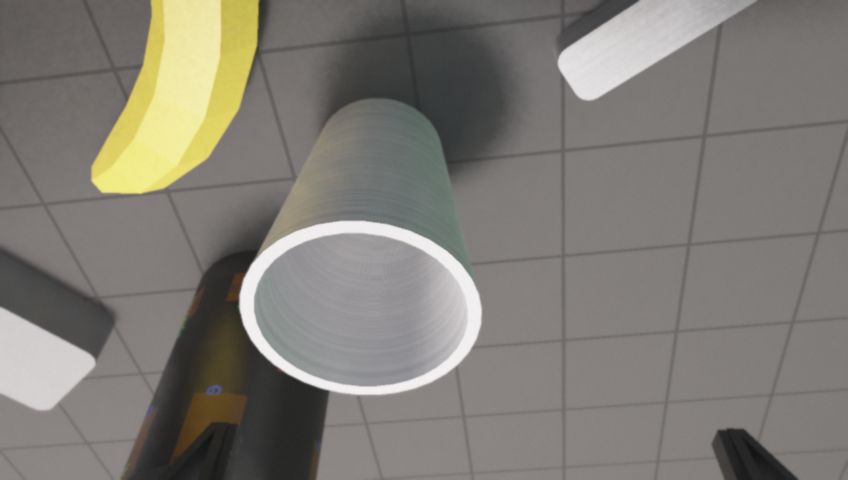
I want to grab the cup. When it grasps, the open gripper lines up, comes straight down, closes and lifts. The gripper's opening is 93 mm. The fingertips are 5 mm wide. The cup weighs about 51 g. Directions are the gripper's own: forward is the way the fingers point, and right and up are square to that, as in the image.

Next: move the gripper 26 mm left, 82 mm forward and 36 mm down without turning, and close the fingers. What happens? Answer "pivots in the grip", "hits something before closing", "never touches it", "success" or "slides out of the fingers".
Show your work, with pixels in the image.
Open fingertips: [234, 284] and [521, 287]
Their height above the table: 58 mm
Way in: clear.
The fingers overlap it by 29 mm from their tips.
Width at the pads: 59 mm
Once gripped, the pads press on it head-on.
Weight: about 51 g
Center of mass: [372, 220], 15 mm horizontally from the middle of where it's gripped
The pads can hold that.
Answer: success
